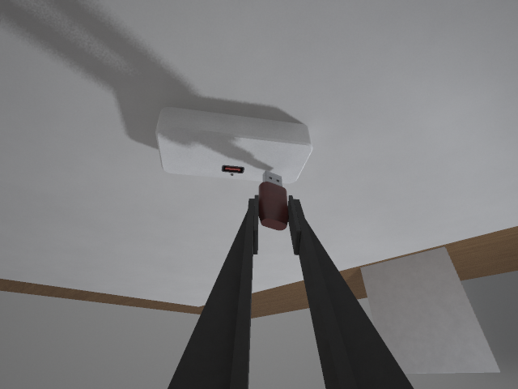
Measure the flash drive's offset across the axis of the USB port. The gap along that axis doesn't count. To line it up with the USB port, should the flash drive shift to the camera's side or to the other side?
the camera's side
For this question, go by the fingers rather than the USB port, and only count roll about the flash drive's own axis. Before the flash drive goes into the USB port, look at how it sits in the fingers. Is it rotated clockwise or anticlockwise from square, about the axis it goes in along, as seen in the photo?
It's rotated clockwise from square.
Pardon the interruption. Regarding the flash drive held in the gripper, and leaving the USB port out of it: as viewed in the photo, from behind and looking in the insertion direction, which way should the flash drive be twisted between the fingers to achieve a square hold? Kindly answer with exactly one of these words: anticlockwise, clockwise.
anticlockwise
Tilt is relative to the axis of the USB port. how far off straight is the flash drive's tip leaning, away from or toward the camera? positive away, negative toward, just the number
+9.2°
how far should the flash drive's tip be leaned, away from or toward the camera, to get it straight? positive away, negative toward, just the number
-9.2°
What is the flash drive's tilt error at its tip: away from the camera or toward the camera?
The tip is off by 9.2° away from the camera.
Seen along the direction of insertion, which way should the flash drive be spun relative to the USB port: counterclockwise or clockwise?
It should be spun counterclockwise.
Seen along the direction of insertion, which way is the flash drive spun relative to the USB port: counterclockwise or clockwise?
It's spun clockwise.
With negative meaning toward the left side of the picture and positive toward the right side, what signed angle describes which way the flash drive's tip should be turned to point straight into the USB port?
-2.4°
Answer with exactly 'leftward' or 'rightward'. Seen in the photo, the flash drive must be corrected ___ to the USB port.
leftward
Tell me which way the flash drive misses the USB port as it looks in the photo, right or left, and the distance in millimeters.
Right, 25 millimeters
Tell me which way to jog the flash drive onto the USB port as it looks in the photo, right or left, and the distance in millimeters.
Left, 25 millimeters
